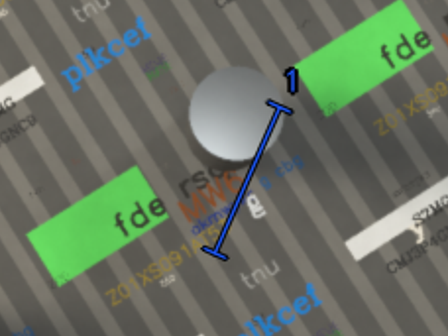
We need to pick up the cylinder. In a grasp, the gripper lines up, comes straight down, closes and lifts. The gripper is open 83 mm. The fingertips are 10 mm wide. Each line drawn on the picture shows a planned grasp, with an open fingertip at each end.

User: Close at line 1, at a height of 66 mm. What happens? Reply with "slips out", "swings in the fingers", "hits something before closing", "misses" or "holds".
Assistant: hits something before closing
